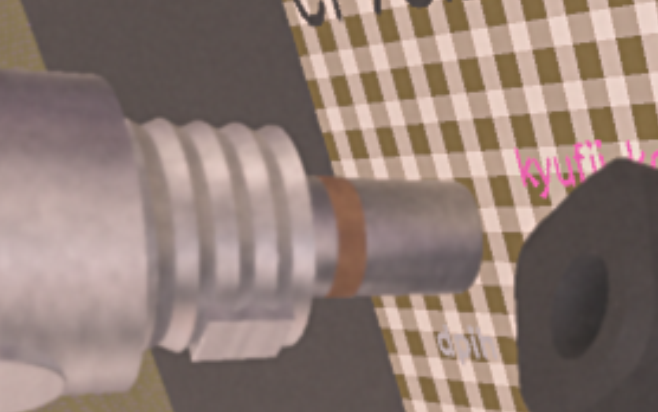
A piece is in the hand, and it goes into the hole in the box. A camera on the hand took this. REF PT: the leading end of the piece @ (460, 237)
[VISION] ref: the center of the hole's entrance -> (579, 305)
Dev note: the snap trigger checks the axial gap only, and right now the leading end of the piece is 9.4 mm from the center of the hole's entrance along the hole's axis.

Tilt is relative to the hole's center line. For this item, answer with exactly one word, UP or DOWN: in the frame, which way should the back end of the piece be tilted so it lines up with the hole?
UP

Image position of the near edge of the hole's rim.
(605, 313)

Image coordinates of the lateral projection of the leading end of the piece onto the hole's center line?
(478, 280)

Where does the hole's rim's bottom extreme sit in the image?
(565, 359)

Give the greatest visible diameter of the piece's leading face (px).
106

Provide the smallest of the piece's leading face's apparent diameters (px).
44

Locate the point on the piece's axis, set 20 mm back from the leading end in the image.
(206, 236)

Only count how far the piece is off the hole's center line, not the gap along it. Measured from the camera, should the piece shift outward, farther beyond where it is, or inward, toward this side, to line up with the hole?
Inward

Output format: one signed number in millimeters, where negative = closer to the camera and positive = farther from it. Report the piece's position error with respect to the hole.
6

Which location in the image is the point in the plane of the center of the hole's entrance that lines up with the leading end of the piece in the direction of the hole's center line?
(558, 264)

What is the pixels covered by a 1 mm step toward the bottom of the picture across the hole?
11.4
